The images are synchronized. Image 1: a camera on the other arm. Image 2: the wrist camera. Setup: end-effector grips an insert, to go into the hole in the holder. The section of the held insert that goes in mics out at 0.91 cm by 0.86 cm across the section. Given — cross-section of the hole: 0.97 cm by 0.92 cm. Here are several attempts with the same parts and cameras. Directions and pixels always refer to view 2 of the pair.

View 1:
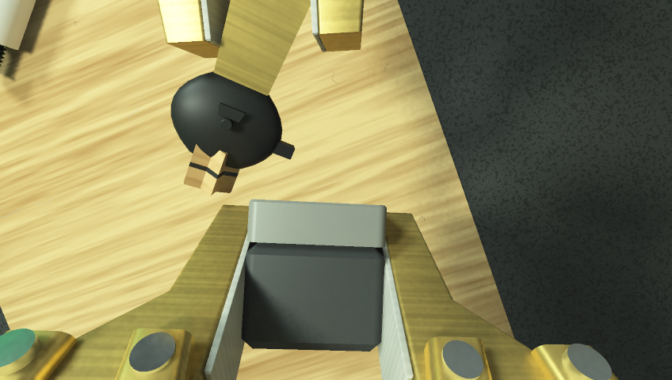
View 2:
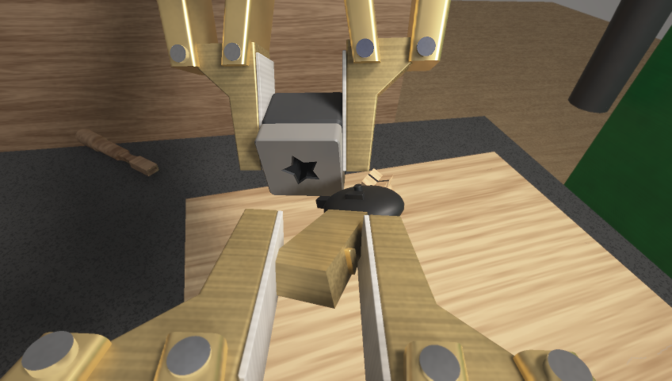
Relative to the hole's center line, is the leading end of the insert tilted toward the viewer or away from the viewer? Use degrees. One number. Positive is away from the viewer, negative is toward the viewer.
17
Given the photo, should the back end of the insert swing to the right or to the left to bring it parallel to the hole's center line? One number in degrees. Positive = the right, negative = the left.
23
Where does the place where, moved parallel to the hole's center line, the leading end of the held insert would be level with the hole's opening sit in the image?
(381, 177)

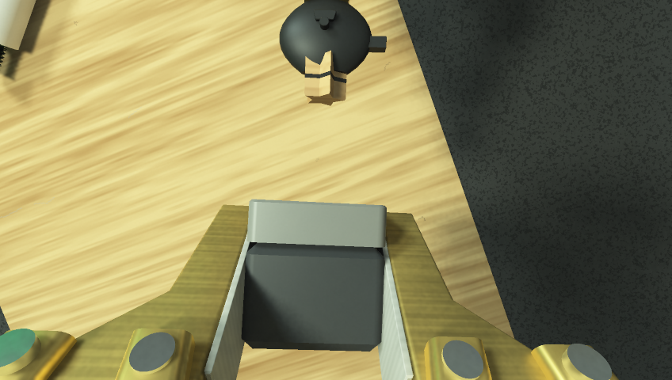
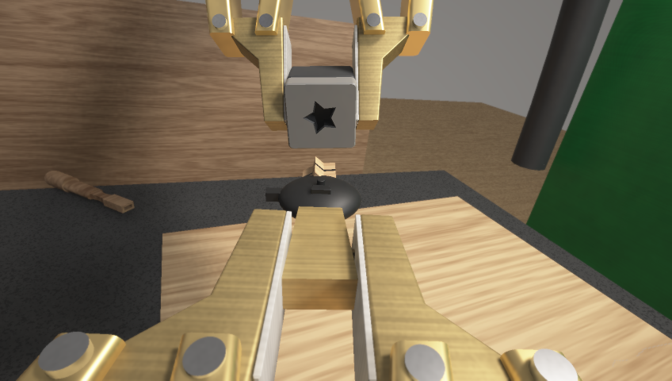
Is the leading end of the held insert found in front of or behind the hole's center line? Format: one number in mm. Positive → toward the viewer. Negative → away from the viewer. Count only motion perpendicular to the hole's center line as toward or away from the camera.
-7
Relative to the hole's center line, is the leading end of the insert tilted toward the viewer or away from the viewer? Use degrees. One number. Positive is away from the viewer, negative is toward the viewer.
0
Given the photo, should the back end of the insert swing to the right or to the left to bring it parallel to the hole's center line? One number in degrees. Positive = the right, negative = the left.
-1
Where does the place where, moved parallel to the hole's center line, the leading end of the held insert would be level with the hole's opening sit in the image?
(321, 137)

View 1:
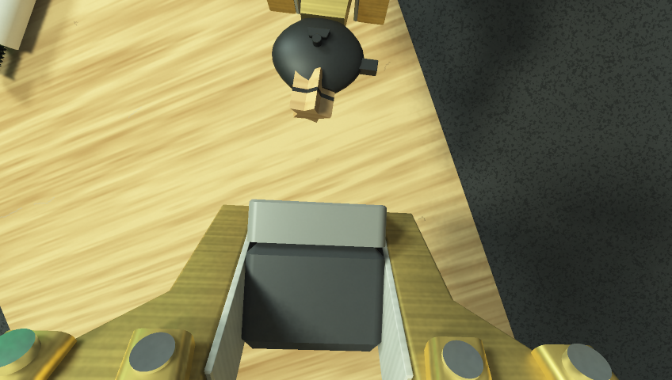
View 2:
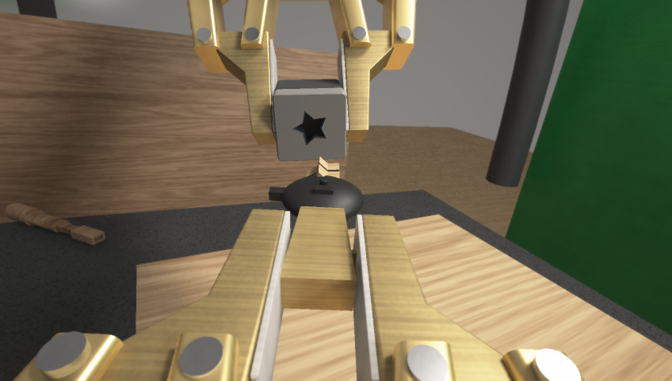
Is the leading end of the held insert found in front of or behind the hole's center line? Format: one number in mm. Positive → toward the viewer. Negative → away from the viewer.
-6
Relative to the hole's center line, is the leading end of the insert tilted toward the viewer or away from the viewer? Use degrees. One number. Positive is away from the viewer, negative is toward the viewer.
-4
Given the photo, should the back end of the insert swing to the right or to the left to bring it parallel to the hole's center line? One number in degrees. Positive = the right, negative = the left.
6
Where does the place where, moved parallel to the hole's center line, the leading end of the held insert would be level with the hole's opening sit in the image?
(321, 146)

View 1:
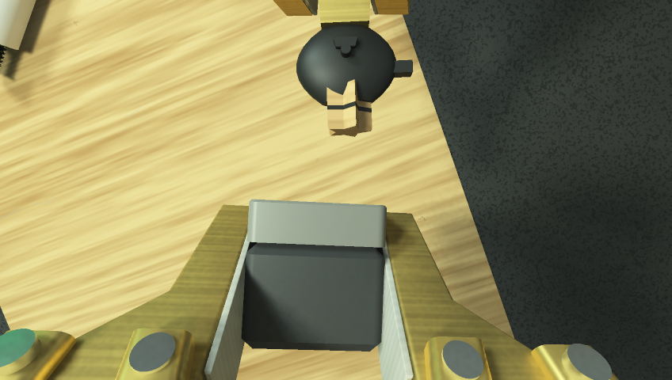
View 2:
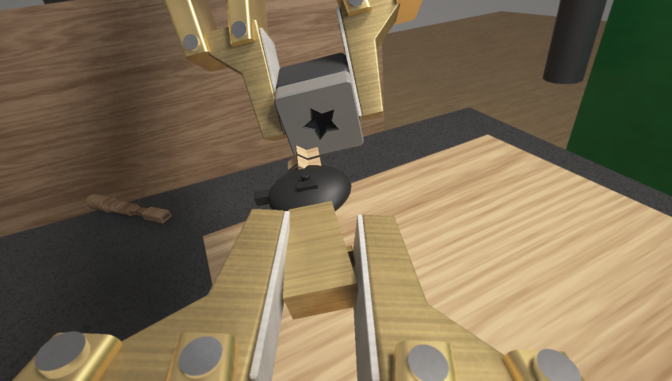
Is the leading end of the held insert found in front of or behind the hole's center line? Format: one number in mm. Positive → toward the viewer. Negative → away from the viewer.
-2
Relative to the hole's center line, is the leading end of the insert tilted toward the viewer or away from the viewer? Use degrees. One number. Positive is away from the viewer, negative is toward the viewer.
-1
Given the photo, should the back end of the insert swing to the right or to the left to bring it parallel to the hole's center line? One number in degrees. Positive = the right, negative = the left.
-5
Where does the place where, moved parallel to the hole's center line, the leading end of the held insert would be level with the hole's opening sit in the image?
(305, 130)
